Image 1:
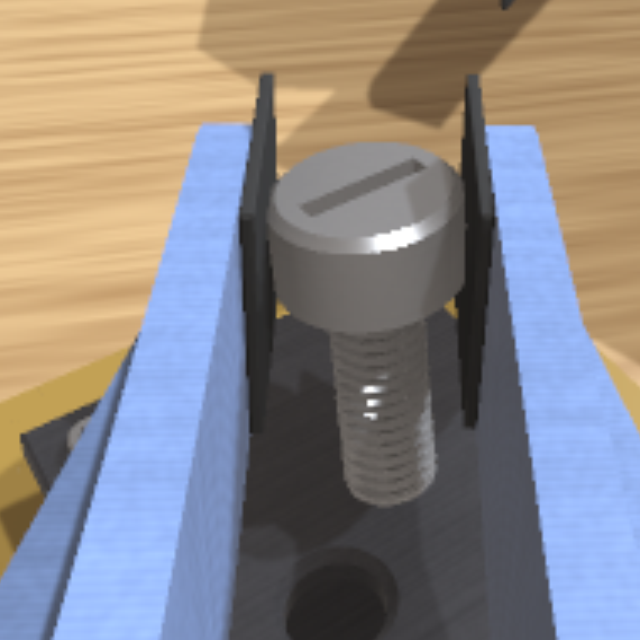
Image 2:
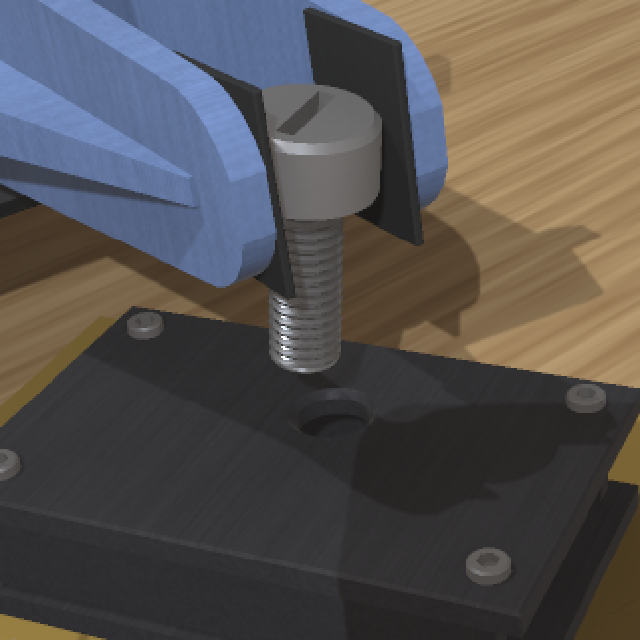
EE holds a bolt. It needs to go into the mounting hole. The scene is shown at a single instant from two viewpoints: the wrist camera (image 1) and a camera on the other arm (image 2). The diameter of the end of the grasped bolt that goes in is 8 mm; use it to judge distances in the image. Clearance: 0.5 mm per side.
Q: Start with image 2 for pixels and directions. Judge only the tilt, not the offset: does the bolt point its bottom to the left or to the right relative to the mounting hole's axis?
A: Left

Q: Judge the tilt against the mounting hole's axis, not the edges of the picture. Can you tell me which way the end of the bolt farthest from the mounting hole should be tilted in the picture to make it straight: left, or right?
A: Left

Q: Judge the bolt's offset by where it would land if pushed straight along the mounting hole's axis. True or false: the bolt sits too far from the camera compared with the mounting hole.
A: False

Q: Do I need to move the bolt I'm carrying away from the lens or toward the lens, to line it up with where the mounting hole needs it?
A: I need to move it away from the lens.

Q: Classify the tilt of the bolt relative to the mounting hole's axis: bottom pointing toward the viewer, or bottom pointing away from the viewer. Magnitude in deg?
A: Away, 3.2°

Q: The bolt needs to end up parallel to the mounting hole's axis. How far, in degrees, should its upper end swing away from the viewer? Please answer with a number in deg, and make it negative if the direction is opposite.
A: 3.2
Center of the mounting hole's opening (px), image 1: [335, 602]
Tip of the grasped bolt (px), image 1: [390, 472]
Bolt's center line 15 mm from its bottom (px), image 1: [377, 328]
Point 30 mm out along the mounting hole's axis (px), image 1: [325, 343]
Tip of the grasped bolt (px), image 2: [305, 354]
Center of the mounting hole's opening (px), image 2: [332, 411]
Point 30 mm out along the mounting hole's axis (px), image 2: [305, 173]
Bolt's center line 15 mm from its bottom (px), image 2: [306, 233]
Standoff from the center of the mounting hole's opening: 1.13 cm
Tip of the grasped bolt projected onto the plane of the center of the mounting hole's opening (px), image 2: [315, 439]
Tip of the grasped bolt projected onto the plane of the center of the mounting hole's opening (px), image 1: [391, 560]

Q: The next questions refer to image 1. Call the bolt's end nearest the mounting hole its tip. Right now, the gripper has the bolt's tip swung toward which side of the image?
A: Right

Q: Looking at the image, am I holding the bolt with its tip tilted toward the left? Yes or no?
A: No
